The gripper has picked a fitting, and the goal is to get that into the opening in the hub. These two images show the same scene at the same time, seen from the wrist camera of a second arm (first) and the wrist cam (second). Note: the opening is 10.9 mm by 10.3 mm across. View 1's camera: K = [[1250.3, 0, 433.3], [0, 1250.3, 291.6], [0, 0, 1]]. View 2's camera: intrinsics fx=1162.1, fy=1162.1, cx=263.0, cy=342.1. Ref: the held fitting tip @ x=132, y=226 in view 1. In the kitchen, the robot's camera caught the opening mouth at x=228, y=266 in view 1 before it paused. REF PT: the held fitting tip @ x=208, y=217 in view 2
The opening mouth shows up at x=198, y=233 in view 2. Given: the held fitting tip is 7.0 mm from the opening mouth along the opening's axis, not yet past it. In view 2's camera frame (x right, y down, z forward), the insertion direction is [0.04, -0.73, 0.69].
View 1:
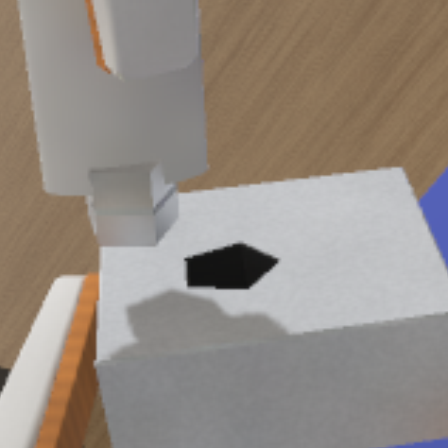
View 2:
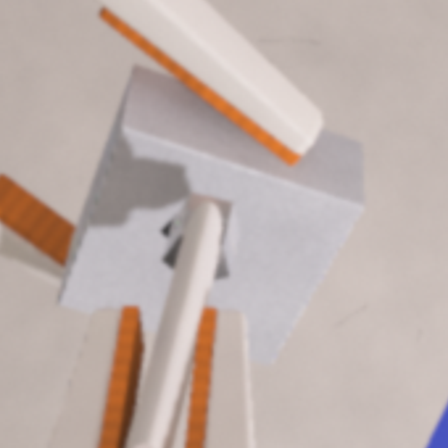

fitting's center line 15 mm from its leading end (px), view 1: x=120, y=99
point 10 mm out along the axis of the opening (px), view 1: x=217, y=186
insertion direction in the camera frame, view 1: [0.04, 0.86, 0.51]
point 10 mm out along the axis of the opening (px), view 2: x=192, y=278
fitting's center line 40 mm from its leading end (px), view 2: x=150, y=443
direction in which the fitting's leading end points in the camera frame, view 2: [0.14, -0.75, 0.65]
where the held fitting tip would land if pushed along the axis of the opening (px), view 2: x=211, y=185
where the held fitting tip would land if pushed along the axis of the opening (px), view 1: x=142, y=283
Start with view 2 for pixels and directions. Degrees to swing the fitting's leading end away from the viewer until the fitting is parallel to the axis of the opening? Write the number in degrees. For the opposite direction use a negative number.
+3
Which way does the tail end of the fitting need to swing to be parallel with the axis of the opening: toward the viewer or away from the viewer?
toward
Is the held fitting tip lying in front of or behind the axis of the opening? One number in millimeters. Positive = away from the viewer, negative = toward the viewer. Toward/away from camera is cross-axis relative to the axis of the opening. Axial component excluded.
-9.5
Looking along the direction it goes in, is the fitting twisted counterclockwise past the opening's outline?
Yes.
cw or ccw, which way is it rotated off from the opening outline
ccw
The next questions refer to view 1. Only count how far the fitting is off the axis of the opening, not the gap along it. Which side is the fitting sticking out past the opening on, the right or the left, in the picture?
left
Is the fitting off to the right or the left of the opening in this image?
The left
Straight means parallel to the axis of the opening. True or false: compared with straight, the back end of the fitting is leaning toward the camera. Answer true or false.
true
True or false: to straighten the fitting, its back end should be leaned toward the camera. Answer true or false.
false
